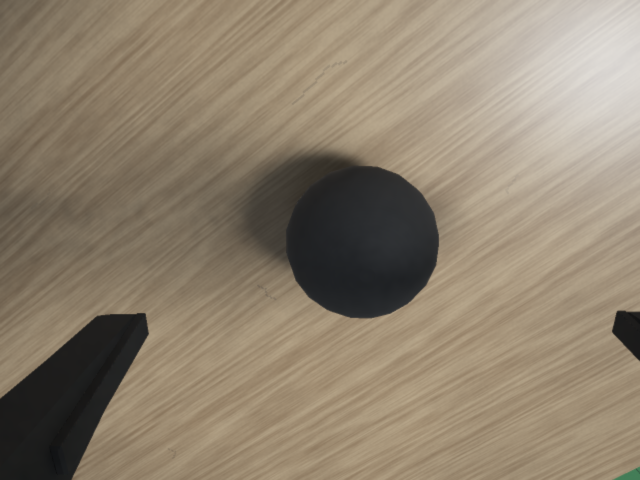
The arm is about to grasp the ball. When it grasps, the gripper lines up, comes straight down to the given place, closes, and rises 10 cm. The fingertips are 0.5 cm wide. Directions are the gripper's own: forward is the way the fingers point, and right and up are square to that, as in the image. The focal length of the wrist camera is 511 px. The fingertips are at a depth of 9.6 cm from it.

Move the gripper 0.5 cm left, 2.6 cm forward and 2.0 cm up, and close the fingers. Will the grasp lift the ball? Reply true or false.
false

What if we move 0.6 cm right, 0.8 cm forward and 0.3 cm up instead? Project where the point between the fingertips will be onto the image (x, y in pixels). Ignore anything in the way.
[404, 287]

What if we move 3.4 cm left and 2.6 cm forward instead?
[223, 263]

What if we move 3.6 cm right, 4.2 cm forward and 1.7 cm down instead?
[492, 293]

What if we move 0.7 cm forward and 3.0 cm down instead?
[371, 422]

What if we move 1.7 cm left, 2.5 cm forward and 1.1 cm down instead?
[298, 308]
